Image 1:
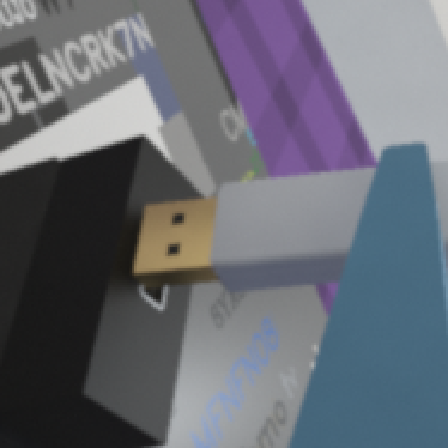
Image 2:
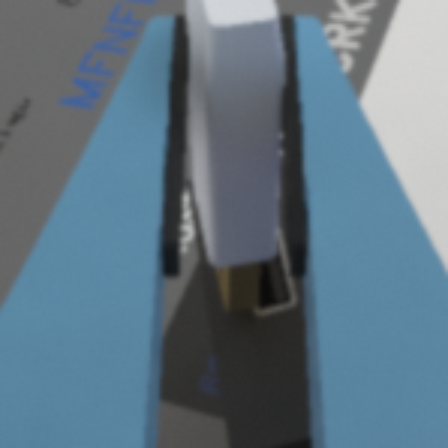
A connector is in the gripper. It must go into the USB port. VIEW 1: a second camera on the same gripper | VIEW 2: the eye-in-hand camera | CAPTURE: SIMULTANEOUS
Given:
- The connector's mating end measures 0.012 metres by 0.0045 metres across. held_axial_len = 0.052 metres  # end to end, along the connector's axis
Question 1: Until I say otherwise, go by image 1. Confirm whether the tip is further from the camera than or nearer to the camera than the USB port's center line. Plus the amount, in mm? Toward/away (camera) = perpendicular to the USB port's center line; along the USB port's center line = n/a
3.4 mm nearer

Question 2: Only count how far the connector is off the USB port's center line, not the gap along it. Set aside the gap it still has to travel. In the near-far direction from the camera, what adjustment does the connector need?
Move it farther from the camera.

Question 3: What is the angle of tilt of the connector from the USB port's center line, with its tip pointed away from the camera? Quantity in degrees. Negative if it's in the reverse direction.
-10

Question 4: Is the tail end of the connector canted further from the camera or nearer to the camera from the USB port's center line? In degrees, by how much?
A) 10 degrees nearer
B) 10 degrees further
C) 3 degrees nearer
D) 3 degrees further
B

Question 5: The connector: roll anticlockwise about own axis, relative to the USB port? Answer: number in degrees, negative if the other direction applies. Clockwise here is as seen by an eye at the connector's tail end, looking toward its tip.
+2

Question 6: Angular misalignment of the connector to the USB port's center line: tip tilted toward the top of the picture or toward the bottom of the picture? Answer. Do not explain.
up

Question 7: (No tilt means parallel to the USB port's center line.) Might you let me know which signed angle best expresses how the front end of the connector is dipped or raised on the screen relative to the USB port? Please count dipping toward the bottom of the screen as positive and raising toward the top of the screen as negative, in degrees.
-9°

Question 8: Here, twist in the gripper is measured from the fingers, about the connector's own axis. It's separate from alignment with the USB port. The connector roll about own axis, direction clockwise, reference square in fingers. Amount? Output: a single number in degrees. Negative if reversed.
-11

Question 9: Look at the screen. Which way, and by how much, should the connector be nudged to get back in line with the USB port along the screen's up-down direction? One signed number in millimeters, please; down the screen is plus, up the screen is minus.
+3.2 mm

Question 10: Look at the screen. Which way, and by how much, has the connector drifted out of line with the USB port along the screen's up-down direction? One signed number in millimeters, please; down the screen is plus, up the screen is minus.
-3.2 mm
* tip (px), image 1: [144, 246]
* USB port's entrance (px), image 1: [158, 264]
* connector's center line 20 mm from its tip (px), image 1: [276, 232]
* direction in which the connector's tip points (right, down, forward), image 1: [-0.99, 0.11, 0.10]
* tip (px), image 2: [233, 273]
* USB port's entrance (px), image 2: [267, 269]
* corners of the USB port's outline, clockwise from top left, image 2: [243, 237], [276, 228], [292, 302], [258, 312]
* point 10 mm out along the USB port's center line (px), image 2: [251, 228]
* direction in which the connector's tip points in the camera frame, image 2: [0.00, 0.74, 0.67]
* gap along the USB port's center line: 0.7 mm
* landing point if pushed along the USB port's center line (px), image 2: [234, 276]
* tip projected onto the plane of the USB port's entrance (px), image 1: [140, 247]

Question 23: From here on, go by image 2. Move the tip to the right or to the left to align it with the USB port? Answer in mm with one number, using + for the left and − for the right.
-4.5

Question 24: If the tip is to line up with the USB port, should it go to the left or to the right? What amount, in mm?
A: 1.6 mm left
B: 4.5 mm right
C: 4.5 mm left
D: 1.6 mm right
B
